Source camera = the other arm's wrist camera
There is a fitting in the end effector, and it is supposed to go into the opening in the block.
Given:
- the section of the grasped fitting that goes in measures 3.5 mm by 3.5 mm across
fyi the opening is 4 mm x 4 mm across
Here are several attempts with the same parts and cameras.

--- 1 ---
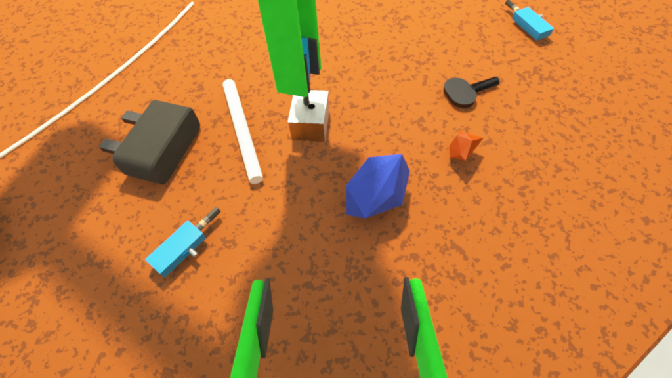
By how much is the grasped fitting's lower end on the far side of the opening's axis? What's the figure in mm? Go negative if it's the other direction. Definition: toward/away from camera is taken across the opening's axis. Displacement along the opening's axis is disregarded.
2.5
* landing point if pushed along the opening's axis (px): (306, 103)
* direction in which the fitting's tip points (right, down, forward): [0.00, 0.51, 0.86]

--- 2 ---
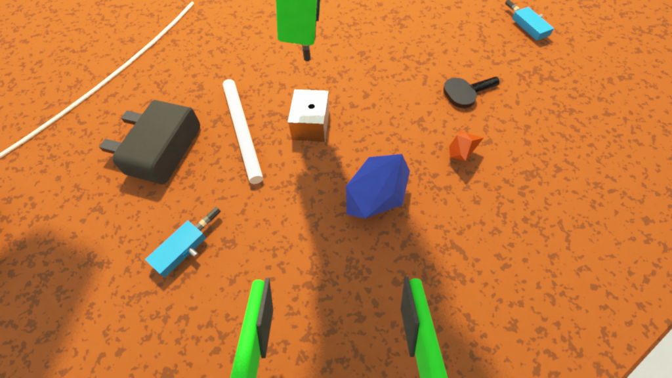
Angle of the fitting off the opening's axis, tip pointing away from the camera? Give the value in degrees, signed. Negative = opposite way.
-3
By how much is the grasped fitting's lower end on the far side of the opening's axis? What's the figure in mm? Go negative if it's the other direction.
5.7
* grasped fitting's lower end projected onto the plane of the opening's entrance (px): (312, 98)
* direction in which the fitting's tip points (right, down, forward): [0.04, 0.56, 0.83]

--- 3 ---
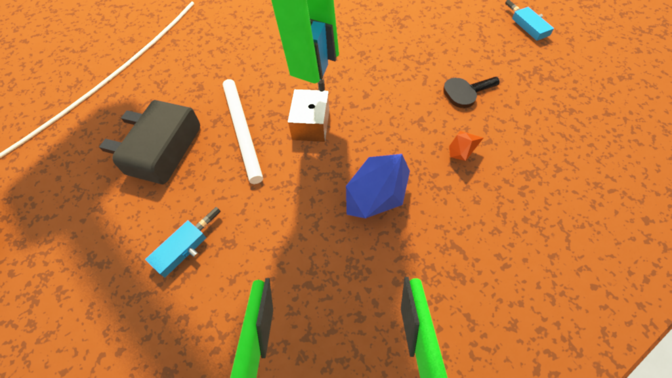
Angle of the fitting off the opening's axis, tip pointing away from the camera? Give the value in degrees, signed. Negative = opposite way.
4
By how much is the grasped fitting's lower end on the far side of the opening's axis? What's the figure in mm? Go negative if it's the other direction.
3.9
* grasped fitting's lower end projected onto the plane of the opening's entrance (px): (322, 100)
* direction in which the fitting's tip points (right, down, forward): [0.05, 0.46, 0.88]

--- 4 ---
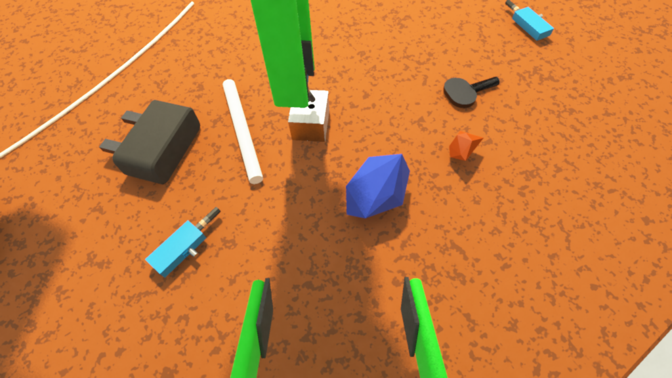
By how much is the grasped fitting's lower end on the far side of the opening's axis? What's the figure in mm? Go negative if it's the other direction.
-1.1
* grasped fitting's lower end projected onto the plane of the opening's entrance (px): (313, 107)
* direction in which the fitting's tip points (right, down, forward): [0.31, 0.29, 0.91]

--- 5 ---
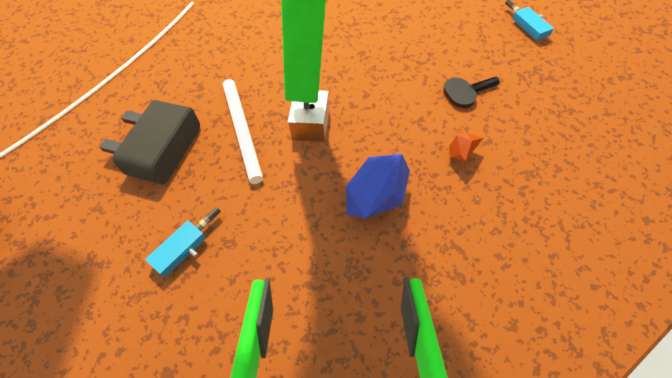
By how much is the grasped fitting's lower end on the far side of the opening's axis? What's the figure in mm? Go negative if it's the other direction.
-0.5
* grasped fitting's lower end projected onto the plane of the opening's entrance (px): (306, 107)
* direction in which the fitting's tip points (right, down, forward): [-0.09, 0.47, 0.88]
